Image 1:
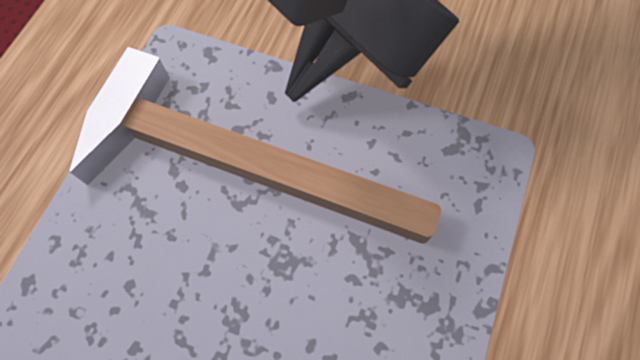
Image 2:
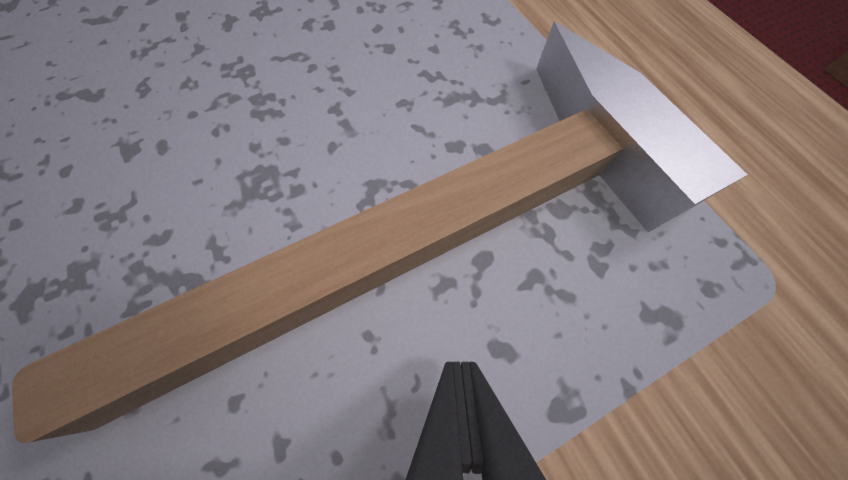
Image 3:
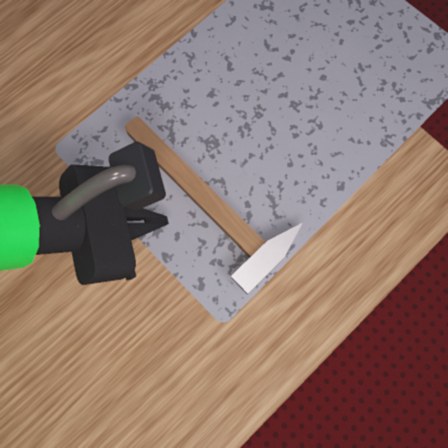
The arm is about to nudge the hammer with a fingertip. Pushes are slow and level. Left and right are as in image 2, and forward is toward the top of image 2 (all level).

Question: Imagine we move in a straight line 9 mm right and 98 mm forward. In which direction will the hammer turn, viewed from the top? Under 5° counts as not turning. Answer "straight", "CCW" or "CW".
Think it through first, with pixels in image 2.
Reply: The push goes from [460, 366] to [471, 102].
In image 2, it goes mostly up.
The center of mass is at [595, 146]. Projected to the push's height, it's at [600, 140].
The push's line passes left of the center of mass.
Pushing up, left of the center of mass, turns it clockwise.
Answer: CW

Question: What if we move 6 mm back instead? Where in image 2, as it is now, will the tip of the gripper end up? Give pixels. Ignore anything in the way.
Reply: [460, 388]

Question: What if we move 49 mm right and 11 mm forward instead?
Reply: [623, 327]
